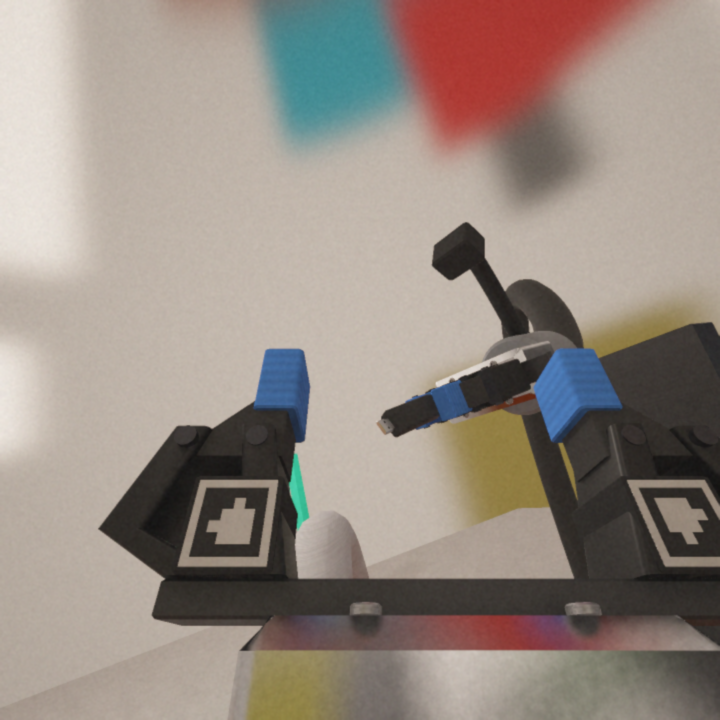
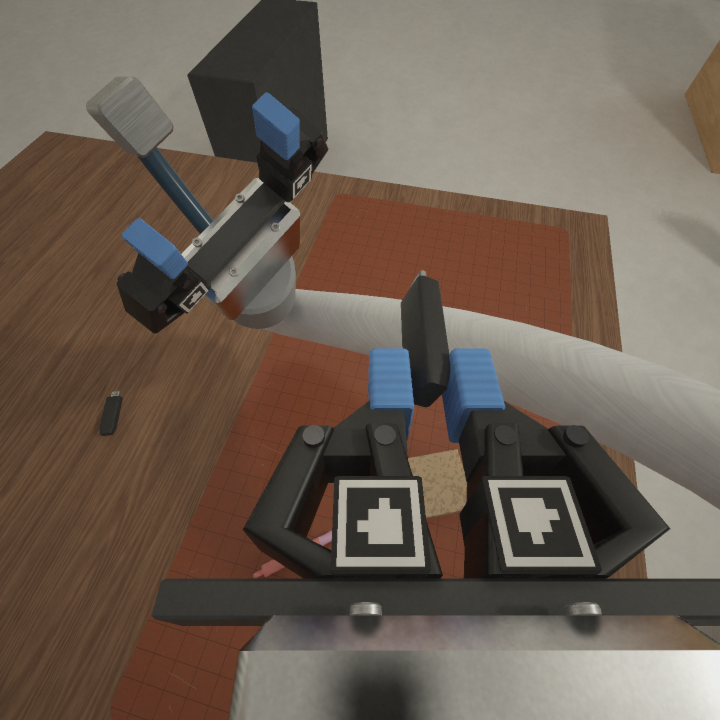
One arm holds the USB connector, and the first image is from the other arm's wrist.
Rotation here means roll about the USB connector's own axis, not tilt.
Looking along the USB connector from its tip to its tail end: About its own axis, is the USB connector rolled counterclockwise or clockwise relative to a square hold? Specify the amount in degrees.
23° counterclockwise

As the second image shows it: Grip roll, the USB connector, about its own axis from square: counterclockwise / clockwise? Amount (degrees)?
23° clockwise

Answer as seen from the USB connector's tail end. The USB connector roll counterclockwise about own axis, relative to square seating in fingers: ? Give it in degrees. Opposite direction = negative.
-23

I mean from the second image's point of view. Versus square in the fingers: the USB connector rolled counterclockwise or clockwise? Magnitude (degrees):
23° clockwise
